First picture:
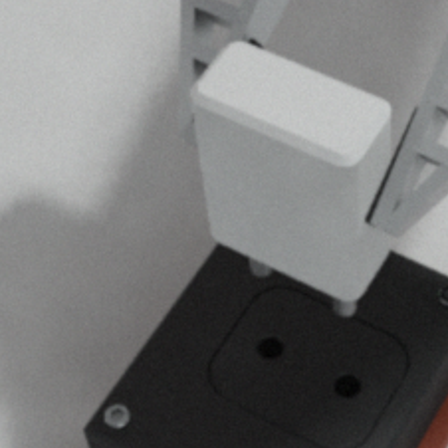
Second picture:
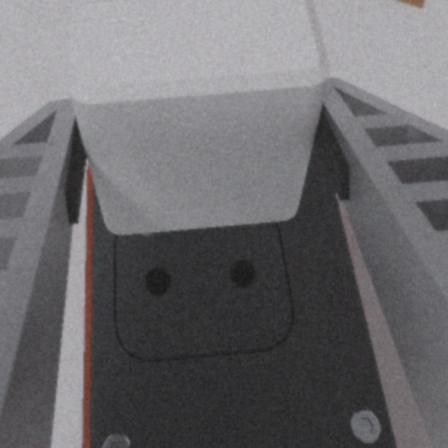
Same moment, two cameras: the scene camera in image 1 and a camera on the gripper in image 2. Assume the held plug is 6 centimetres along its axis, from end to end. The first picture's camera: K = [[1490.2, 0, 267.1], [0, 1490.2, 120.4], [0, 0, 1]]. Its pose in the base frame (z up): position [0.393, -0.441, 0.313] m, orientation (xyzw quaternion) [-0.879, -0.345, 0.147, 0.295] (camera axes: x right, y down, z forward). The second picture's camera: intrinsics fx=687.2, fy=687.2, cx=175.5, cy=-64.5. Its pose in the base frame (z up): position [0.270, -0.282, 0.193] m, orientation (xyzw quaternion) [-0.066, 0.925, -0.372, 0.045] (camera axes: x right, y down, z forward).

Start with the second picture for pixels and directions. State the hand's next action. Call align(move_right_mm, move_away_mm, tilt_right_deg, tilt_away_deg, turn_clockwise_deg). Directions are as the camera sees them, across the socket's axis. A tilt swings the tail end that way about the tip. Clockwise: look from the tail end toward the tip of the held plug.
align(0.0, 0.0, 0, 0, 0)
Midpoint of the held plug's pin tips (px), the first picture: (303, 288)
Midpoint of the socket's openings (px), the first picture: (308, 365)
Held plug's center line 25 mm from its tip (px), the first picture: (297, 216)
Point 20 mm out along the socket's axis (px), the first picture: (305, 317)
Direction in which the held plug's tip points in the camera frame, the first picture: [0.06, 0.62, 0.78]
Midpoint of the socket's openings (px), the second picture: (200, 276)
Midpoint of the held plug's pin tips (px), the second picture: (199, 221)
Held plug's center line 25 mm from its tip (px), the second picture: (198, 160)
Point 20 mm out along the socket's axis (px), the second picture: (199, 243)
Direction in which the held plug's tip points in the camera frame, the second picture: [0.03, 0.69, 0.72]
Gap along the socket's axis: 31 mm
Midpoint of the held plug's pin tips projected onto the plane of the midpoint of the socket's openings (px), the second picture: (200, 276)
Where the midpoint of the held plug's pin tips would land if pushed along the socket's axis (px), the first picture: (308, 365)

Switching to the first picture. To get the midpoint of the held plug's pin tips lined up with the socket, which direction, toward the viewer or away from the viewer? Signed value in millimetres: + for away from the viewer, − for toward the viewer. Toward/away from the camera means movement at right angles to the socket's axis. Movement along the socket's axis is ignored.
0
